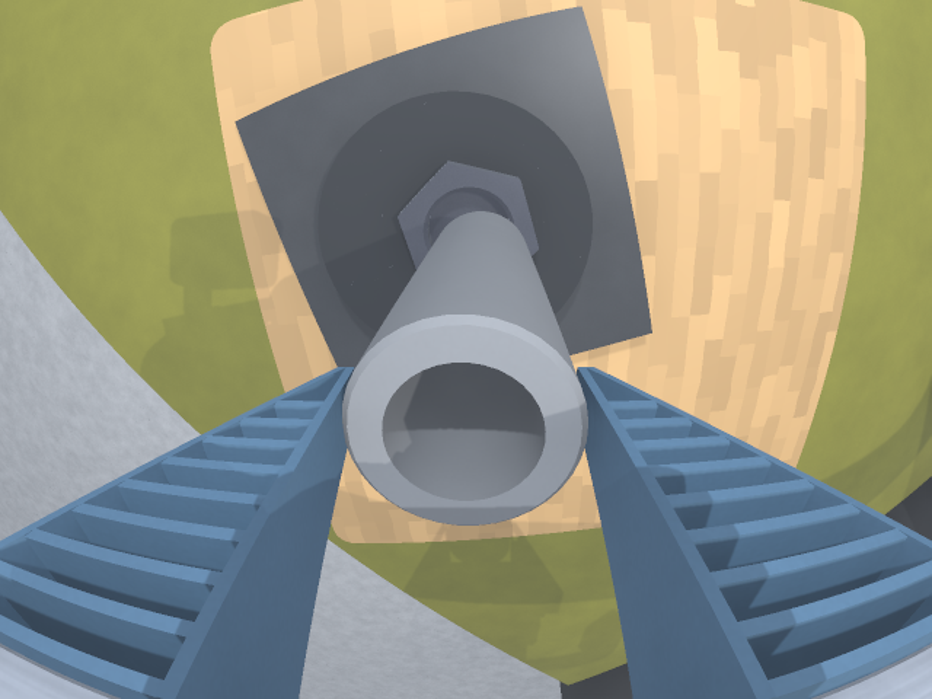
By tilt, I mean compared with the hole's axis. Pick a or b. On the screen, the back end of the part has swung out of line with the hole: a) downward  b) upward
b
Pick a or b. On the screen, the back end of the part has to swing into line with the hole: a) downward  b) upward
a
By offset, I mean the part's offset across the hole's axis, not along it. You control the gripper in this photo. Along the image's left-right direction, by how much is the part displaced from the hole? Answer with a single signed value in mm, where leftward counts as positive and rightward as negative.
-5 mm
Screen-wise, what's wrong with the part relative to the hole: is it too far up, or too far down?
It's too far down on the screen.
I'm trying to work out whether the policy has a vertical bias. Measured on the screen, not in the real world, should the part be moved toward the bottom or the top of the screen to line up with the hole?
Top
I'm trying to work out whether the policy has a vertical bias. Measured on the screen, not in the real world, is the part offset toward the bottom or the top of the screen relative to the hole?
Bottom
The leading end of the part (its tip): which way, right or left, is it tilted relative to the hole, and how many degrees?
Right, 3°
